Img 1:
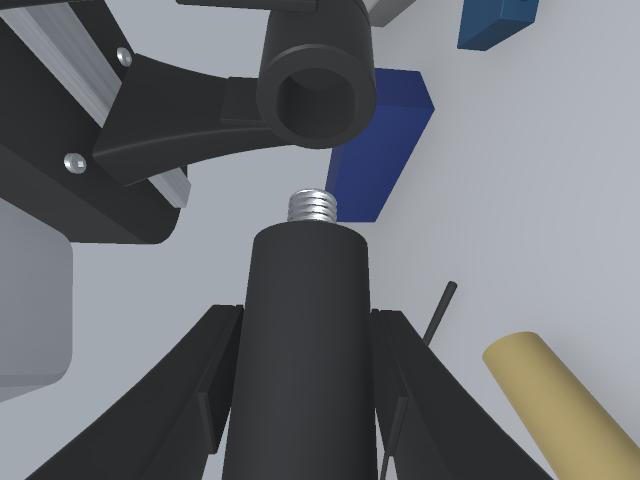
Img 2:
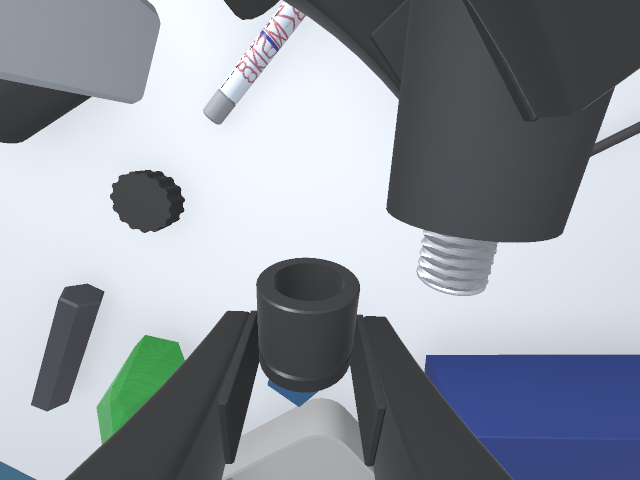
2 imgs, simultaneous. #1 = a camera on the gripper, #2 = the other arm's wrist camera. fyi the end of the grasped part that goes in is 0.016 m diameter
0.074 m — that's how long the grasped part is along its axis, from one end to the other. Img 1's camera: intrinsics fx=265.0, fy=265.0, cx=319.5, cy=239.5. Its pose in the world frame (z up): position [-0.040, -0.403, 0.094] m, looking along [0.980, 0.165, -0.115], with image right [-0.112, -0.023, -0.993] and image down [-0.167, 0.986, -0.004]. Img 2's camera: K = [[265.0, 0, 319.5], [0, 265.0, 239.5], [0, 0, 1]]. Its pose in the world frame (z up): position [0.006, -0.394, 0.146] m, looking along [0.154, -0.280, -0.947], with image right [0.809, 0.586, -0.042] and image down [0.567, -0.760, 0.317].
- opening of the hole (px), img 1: (316, 108)
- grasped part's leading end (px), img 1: (312, 201)
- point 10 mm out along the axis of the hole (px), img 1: (314, 145)
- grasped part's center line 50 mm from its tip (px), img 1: (305, 372)
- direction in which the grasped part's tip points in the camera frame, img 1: [0.02, -0.90, 0.44]
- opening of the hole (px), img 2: (308, 279)
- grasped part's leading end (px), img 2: (449, 279)
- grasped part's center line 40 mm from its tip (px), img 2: (490, 94)
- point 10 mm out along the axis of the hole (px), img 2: (310, 242)
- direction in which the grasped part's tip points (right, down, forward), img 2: [0.00, 0.92, 0.38]
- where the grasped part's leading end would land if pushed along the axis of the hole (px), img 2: (447, 285)
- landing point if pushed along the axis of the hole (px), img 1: (313, 197)
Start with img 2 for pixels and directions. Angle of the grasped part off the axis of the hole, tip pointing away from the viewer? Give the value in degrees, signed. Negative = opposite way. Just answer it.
1
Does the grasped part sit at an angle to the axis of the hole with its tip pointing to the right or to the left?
right
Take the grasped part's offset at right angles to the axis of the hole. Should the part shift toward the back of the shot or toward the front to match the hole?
Toward the front
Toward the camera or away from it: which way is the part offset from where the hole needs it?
Away
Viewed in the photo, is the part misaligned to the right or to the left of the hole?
Right
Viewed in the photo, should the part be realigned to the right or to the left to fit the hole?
Left
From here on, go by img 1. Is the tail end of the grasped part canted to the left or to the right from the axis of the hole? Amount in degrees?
0 deg
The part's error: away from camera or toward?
Away from the camera.
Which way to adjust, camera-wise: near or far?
Near.
